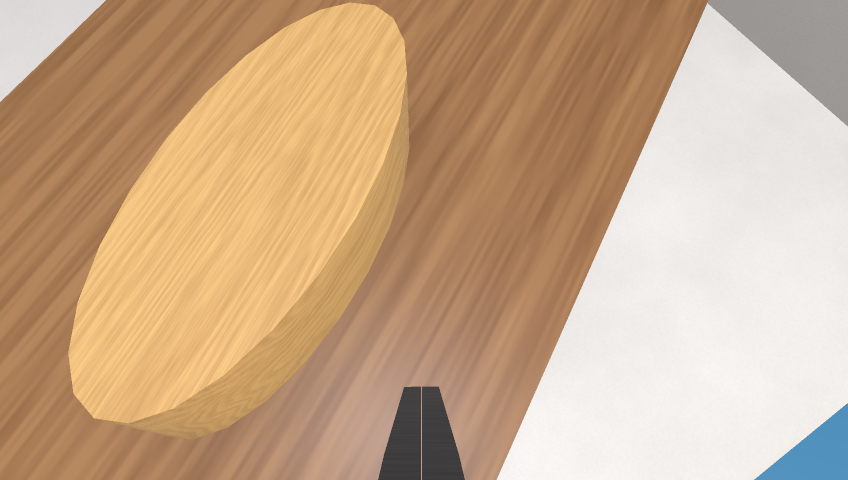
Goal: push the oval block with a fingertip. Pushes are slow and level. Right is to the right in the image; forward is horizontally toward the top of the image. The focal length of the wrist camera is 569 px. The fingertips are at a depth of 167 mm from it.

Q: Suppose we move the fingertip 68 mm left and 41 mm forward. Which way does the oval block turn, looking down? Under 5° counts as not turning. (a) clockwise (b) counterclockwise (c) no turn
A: a

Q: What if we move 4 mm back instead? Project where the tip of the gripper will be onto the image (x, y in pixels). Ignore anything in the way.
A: [421, 414]

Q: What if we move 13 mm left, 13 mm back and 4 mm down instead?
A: [376, 450]

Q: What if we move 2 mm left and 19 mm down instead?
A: [416, 409]
